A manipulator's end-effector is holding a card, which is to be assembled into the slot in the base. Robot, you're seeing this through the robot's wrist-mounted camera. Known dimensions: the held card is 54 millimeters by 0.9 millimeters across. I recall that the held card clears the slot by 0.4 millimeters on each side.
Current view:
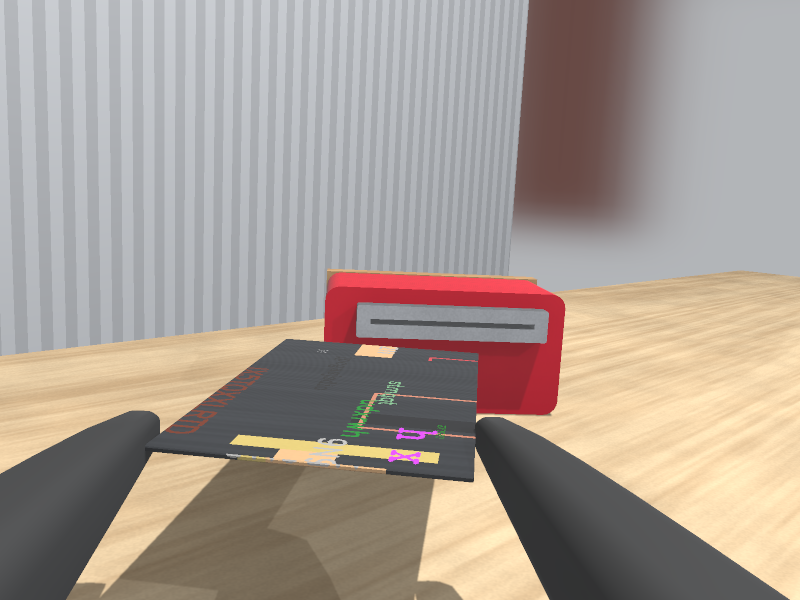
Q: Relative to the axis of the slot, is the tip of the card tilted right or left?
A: right
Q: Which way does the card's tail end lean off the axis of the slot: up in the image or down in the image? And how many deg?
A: 0 deg
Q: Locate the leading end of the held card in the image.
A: (381, 347)
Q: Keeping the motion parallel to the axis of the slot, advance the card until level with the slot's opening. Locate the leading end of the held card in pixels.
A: (375, 323)
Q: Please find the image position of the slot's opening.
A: (453, 324)
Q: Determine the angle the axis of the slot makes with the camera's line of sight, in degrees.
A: 14 deg
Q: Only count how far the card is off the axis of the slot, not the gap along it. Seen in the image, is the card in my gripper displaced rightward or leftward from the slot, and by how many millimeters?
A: Leftward, 26 mm
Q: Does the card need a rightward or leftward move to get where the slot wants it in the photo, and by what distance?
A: Rightward, 26 mm
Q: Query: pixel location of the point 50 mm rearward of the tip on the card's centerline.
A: (347, 399)
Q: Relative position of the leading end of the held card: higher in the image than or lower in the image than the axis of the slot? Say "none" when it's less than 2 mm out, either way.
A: none
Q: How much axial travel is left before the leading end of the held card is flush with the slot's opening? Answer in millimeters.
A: Unclear from nearly end-on: roughly 26 to 50 mm. A look from the side would settle it.
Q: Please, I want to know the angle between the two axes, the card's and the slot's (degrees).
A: 11 deg
